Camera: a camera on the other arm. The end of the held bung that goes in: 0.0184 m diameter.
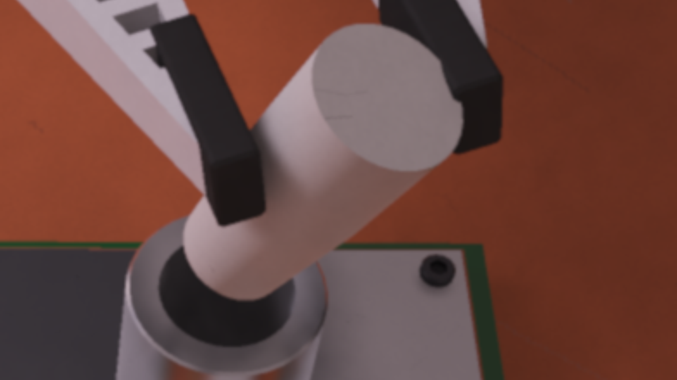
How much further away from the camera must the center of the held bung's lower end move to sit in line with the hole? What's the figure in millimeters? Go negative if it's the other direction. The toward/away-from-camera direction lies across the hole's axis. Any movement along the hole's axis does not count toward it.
0.0
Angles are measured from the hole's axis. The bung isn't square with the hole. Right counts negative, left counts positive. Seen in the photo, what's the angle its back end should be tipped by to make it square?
20°
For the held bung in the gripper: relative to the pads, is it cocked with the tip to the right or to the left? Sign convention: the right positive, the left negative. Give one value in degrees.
-25
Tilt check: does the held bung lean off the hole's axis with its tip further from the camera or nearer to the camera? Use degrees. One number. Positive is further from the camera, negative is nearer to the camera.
4
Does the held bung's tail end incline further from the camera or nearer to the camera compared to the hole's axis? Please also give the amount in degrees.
4° nearer
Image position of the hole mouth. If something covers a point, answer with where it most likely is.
(227, 289)
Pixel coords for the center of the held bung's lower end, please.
(235, 249)
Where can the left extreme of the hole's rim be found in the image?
(159, 278)
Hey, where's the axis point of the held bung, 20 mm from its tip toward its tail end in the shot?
(304, 179)
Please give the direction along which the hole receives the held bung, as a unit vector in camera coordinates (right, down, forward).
[0.02, 0.56, 0.83]
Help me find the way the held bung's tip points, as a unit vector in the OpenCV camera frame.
[-0.30, 0.41, 0.86]
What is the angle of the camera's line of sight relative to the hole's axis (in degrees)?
35
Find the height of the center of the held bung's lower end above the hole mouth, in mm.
9.5
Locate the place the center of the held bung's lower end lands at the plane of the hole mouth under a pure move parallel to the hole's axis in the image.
(227, 289)
